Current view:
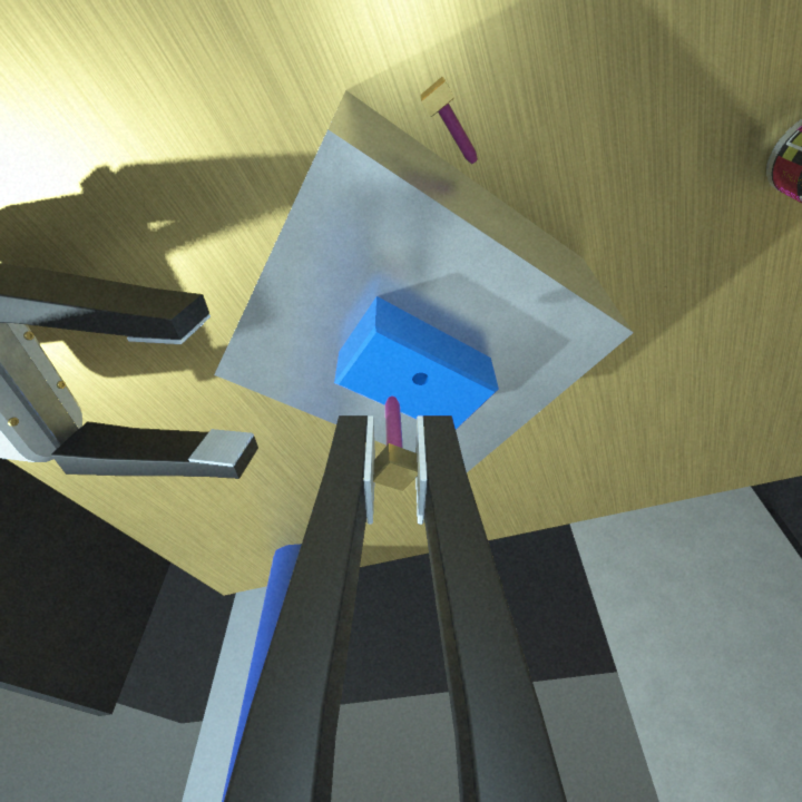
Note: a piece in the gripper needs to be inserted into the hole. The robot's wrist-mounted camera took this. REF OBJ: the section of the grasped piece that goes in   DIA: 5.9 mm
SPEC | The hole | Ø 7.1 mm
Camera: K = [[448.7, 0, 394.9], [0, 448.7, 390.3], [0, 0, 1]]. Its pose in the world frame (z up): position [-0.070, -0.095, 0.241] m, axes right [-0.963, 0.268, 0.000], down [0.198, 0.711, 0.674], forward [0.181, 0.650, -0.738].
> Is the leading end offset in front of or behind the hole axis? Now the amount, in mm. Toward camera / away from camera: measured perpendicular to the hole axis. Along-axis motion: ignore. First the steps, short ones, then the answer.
Leading end at [392, 399], hole at [420, 379]
Gap along the axis ≈ 17.4 mm
Pushed straight in, it lands at [392, 370]
Its miss has a component of 8.9 px toward the viewer
Scale that way ≈ 1.8 px/mm
Offset = 8.9 / 1.8 = 4.9 mm
=> In front, 4.9 mm

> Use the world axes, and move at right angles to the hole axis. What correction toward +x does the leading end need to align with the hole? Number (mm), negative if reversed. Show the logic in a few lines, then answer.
Move to the right ≈ 11.9 mm, along [-0.97, 0.23, 0.00]
Move away from the viewer ≈ 5.0 mm, along [0.23, 0.97, 0.00]
x: 11.9 × -0.97 + 5.0 × 0.23 = -10.4 mm
=> -10.4

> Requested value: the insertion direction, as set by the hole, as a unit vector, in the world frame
[0.00, 0.00, -1.00]

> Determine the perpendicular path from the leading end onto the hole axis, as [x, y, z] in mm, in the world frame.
[-10.4, 7.6, 0.0]

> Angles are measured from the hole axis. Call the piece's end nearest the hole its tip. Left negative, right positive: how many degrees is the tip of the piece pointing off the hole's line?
-2°
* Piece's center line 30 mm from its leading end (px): [395, 460]
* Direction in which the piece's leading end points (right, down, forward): [-0.04, -0.68, 0.73]
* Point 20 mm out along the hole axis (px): [422, 412]
